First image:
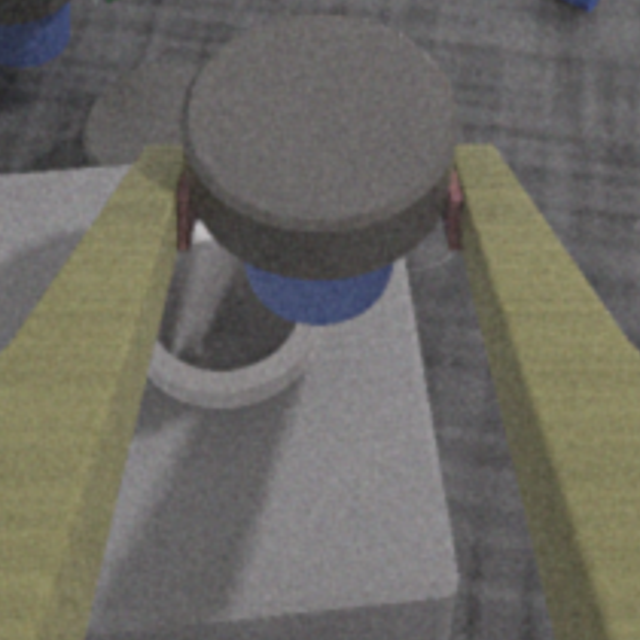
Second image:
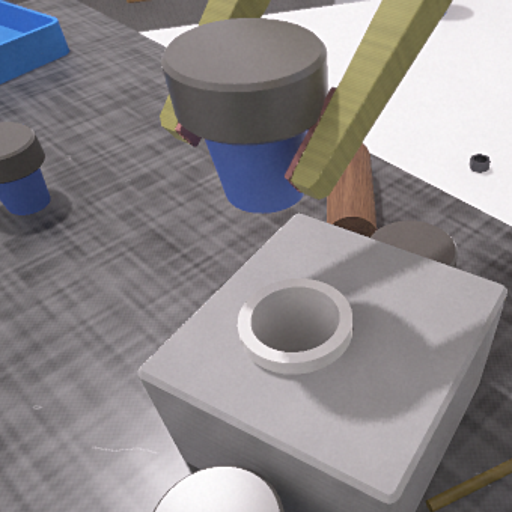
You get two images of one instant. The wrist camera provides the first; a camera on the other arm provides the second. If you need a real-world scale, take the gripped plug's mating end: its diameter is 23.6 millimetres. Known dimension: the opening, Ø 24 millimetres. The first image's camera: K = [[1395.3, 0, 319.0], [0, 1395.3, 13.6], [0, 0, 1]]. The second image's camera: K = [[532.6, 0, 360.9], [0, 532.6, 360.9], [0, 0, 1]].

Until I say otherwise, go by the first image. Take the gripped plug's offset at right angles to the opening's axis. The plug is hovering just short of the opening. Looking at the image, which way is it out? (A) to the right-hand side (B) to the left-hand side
A
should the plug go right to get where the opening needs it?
no
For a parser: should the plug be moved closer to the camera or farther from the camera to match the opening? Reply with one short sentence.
It should be moved farther from the camera.
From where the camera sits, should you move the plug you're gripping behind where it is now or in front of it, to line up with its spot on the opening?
Behind
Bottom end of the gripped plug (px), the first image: [319, 261]
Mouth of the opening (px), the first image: [224, 301]
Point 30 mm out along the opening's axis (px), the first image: [213, 187]
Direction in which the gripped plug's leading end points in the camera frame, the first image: [0.00, 0.68, 0.73]
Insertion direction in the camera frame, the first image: [0.00, 0.68, 0.73]
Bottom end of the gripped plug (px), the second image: [265, 188]
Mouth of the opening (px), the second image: [295, 317]
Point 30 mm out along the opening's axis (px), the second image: [283, 227]
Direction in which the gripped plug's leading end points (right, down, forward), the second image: [-0.01, 0.62, 0.79]
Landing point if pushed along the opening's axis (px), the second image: [278, 273]
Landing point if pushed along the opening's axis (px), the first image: [319, 364]
